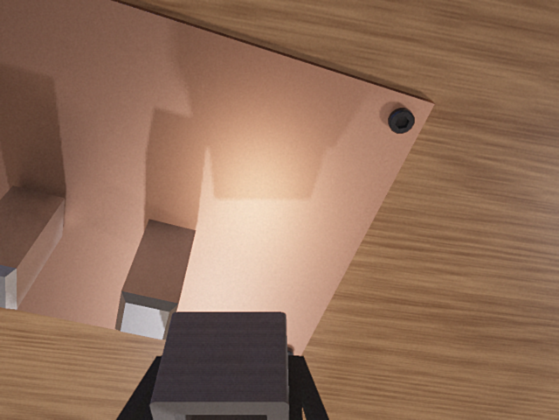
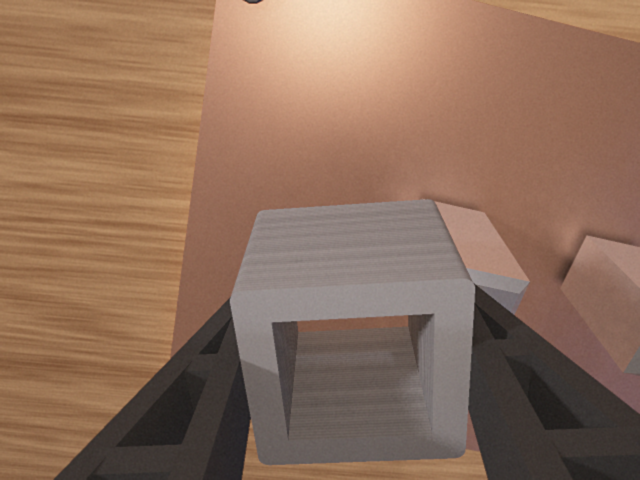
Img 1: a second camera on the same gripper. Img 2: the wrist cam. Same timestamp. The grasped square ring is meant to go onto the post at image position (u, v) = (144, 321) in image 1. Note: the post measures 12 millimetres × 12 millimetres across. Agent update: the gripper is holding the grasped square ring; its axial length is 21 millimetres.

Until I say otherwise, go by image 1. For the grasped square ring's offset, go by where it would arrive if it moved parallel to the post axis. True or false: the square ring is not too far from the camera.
False
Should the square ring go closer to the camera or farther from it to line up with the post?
Closer
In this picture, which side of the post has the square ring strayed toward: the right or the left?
It has strayed toward the right.
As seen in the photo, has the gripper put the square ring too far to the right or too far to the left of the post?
It has put it too far to the right.
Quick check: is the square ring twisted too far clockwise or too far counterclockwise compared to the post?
counterclockwise
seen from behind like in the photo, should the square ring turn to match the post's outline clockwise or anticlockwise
clockwise
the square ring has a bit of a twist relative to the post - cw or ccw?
ccw
